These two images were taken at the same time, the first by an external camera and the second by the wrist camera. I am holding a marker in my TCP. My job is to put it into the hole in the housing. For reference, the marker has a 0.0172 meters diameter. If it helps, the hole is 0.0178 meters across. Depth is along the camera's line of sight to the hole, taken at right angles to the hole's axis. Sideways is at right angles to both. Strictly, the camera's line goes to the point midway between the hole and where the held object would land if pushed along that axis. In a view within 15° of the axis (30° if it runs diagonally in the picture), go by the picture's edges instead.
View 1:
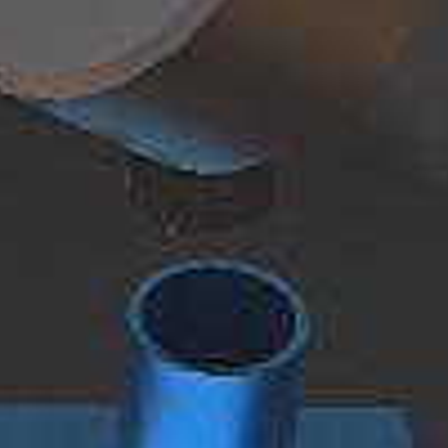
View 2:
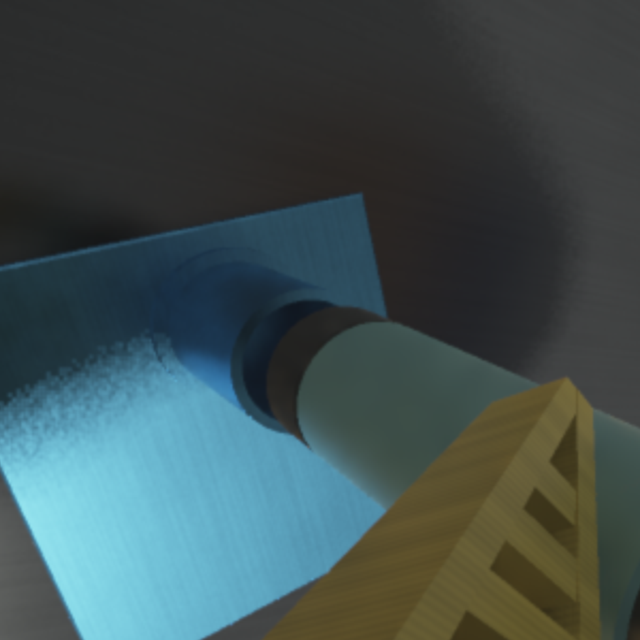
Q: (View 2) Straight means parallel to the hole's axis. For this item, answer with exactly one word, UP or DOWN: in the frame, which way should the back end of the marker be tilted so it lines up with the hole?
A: UP

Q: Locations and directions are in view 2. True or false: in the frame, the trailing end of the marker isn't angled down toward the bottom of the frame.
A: False

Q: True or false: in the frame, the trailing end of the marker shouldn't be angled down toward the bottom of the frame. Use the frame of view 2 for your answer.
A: True

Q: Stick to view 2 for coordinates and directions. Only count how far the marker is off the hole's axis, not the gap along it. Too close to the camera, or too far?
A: Too close.

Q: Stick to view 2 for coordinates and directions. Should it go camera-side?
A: No.

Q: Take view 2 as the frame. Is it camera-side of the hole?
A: Yes.
